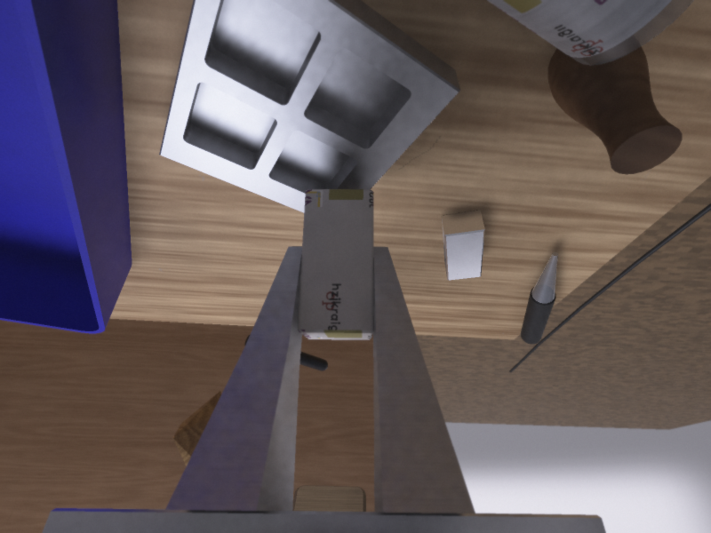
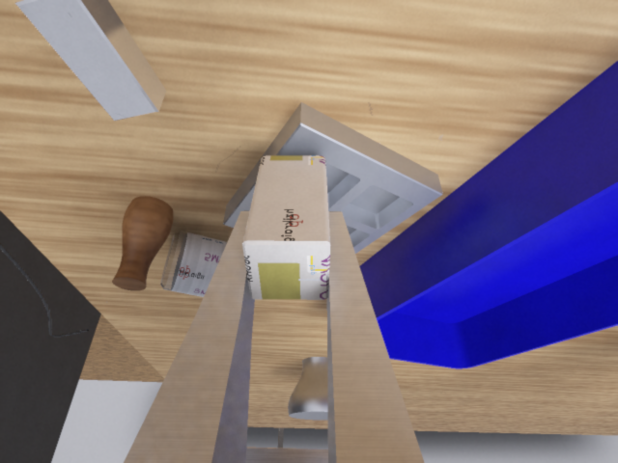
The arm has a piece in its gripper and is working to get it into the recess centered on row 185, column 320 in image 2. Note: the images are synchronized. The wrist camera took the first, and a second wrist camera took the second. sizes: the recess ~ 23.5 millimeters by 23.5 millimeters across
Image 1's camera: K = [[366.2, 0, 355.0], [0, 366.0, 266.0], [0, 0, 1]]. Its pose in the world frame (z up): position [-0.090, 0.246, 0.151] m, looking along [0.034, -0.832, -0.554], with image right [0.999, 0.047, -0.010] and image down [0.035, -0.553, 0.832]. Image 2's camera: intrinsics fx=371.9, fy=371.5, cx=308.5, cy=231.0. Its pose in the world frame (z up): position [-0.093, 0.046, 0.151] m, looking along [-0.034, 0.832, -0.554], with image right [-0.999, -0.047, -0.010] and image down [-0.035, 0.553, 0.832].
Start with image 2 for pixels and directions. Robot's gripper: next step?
Tilt the piece's tail end 17° away from the camera, pivoting on its leading end. Turn it 32° clockwise, as seen from its tail end. Move the piece 10 mm right and 9 mm away from the camera. Then slide it straight in.
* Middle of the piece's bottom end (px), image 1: (340, 203)
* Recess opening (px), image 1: (312, 169)
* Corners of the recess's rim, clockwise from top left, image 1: (294, 128), (359, 161), (326, 202), (267, 177)
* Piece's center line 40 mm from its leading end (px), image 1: (338, 315)
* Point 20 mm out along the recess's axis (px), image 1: (307, 213)
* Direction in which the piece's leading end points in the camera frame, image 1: [0.01, -0.96, 0.29]
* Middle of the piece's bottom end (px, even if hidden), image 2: (294, 182)
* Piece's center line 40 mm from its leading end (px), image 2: (288, 257)
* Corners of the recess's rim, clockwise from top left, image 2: (311, 155), (362, 179), (328, 209), (280, 191)
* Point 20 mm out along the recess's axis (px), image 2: (320, 226)
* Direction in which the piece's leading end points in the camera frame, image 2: [0.01, -0.63, 0.77]
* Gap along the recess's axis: 7 mm
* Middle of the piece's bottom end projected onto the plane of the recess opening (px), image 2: (294, 168)
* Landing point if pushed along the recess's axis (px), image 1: (341, 189)
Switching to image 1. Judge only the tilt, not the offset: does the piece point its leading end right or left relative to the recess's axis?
Left
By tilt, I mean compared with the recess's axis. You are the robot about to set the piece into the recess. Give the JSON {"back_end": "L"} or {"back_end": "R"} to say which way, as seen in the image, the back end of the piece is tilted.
{"back_end": "R"}
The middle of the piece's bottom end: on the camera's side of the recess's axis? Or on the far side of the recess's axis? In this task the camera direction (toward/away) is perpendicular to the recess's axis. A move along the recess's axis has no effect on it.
Far side
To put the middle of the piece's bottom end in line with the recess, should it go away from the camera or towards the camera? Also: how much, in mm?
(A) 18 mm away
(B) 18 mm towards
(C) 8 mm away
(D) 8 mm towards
D
